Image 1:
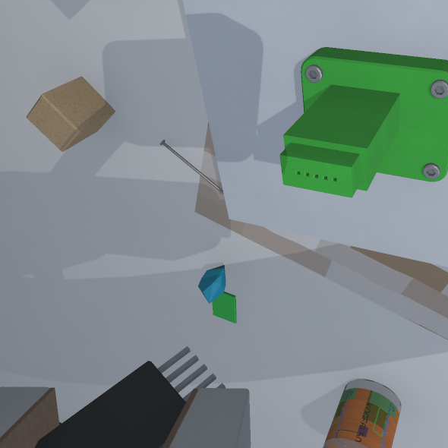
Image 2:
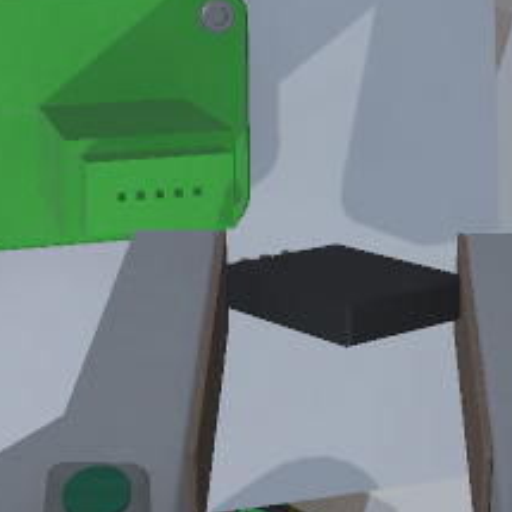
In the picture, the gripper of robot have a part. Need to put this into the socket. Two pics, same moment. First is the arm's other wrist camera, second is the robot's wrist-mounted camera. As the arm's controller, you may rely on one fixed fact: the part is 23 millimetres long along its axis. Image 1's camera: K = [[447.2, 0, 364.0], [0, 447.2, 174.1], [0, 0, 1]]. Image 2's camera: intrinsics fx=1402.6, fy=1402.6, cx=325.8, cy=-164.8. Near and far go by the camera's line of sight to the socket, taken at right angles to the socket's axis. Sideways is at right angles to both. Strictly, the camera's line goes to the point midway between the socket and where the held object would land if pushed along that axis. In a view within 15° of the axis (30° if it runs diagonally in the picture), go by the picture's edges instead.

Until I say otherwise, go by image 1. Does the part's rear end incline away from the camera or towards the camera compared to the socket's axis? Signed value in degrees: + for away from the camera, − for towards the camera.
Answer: +13
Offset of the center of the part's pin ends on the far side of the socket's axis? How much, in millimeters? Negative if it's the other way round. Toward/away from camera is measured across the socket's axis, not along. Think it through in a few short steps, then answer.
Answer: Image 1: leading end at (205, 366), socket at (315, 176)
Image 2: leading end at (241, 262), socket at (161, 194)
Let g be the gap along the axis, d the offset away from image 1's camera, and s the offset to the right in image 1
s ≈ 3.5 mm
In image 1 it looks 36.6 mm out along the axis: 0.66 g + 0.75 d - 0.02 s = 36.6
In image 2 it looks 1.0 mm across the axis (right is positive): 0.95 d - 0.3 s = 1.0
Solving: g = 53.1 mm, d = 2.2 mm
Answer: +2.2
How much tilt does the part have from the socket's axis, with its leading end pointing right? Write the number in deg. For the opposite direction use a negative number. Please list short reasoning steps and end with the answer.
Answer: Leading end at (205, 366)
10 mm back along its center line: (149, 412)
If it were straight, that would be at (167, 424)
The difference has a component of 22.1 px left
At about 6.61 px/mm, that's 22.1 / 6.61 = 3.3 mm
Its rear end leans asin(3.3 / 10) = 19° that way, so its leading end points right
Answer: +19
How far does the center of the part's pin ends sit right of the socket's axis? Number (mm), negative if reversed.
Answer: +3.5
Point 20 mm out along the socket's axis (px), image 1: (281, 224)
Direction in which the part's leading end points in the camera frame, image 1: [0.65, -0.43, 0.63]
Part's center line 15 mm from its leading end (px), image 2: (344, 291)
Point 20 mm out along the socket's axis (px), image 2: (191, 225)
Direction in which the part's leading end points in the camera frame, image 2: [-0.64, 0.06, 0.76]
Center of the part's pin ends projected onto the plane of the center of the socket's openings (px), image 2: (146, 167)
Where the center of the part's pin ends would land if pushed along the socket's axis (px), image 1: (323, 188)
